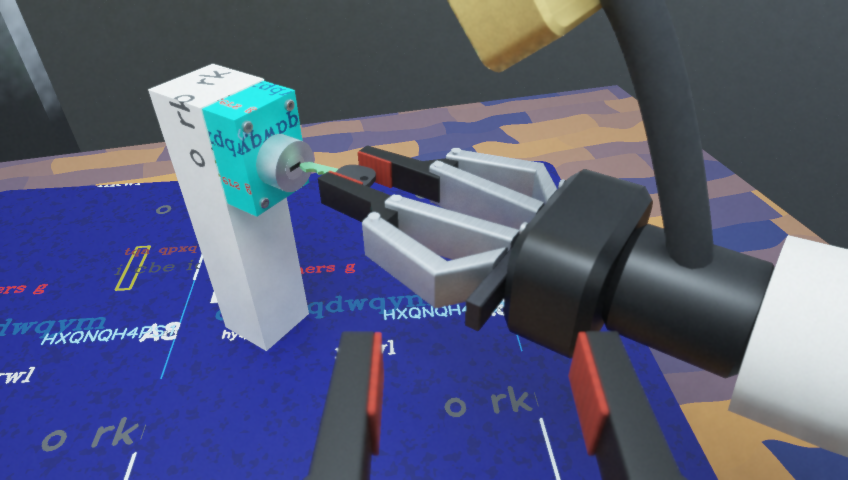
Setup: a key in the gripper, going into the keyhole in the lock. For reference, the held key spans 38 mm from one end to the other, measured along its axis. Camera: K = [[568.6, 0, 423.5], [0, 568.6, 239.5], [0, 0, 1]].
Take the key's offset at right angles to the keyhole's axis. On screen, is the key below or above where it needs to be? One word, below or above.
above
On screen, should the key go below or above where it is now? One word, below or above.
below
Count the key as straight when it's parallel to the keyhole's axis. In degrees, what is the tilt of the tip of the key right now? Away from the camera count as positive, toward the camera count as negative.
-8°
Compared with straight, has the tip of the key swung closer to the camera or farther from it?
closer
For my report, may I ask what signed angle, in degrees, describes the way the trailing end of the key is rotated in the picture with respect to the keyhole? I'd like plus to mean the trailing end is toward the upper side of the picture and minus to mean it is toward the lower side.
+6°
